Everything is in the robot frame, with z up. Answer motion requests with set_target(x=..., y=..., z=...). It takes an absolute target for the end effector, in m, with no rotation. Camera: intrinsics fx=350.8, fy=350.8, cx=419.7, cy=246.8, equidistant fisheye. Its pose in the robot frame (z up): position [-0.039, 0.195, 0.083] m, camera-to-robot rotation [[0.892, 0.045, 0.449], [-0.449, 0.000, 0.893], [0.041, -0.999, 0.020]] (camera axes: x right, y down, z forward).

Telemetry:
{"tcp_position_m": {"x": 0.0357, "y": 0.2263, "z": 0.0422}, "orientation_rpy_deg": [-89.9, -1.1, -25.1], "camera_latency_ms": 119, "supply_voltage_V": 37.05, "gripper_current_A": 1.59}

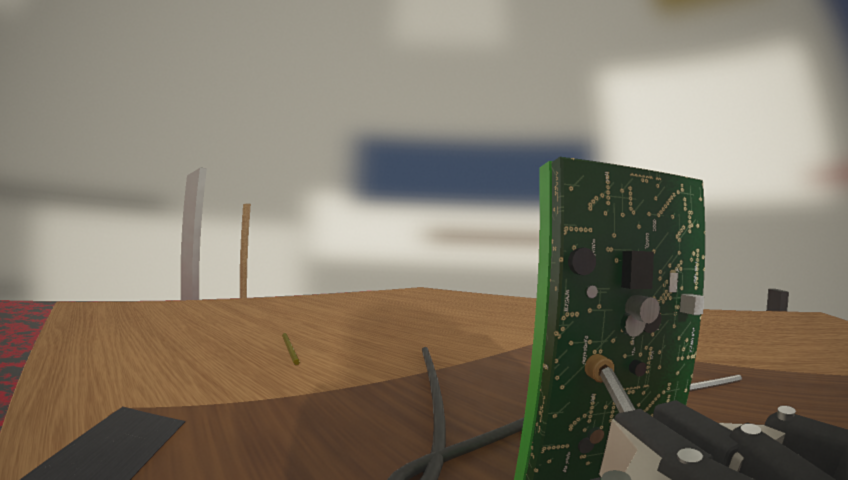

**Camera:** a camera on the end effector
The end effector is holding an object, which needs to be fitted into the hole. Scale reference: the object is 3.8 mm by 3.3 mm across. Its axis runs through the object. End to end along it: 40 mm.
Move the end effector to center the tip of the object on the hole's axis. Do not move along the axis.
set_target(x=0.0357, y=0.2263, z=0.0421)
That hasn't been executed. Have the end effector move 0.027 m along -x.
set_target(x=0.0087, y=0.2263, z=0.0422)
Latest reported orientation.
[-89.9, -1.1, -25.1]
